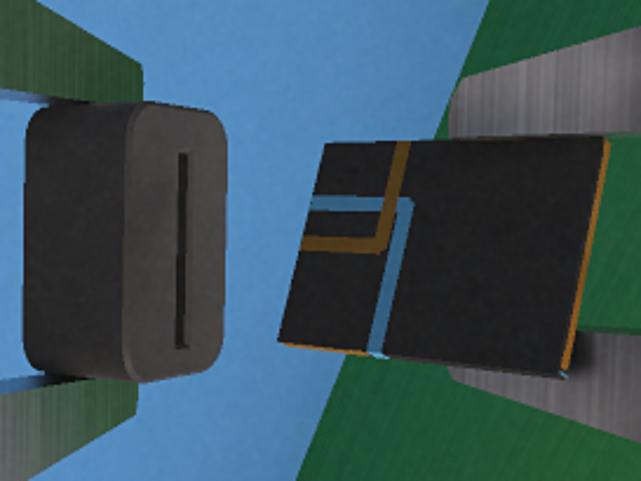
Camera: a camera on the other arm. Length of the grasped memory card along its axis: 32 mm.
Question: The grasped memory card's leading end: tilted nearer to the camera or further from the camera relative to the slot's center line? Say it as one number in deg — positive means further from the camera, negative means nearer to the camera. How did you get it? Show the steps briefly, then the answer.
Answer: If it were straight, the grasped memory card would be seen about 65° from end-on
It's seen about 56° from end-on
Its rear end leans 65 - 56 = 9° nearer to the camera, so its leading end points further from the camera
Answer: 9
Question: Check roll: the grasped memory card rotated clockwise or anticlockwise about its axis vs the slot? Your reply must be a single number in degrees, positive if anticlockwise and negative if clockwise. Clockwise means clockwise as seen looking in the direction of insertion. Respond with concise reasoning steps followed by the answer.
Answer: Across its leading end, its midline runs from (280, 343) to (328, 146)
Matched to the slot, that would run from (301, 347) to (308, 138)
So it's rolled about 20° clockwise
Answer: -20
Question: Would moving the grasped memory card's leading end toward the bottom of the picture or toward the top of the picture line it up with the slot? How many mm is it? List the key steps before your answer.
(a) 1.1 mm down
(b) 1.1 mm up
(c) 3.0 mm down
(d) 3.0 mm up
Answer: Leading end at (305, 243), slot at (184, 249)
Gap along the axis ≈ 19.4 mm
Pushed straight in, it lands at (162, 239)
Its miss has a component of 8.9 px toward the top of the picture
Scale that way ≈ 7.94 px/mm
Offset = 8.9 / 7.94 = 1.1 mm
Answer: a
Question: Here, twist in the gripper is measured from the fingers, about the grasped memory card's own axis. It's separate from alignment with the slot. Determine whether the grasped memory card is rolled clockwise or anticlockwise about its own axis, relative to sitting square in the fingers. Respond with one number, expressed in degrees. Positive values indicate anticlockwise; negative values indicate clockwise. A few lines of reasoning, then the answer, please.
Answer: Across its leading end, its midline runs from (280, 343) to (328, 146)
Square in the fingers, that would run from (301, 347) to (308, 138)
So it's rolled about 20° clockwise
Answer: -20
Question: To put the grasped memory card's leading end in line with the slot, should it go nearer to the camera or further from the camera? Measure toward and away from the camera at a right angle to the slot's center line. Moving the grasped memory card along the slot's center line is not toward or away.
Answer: further
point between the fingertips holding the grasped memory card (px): (454, 229)
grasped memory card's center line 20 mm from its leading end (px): (468, 250)
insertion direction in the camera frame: [-0.82, -0.04, 0.57]
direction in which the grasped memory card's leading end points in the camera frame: [-0.72, -0.06, 0.69]
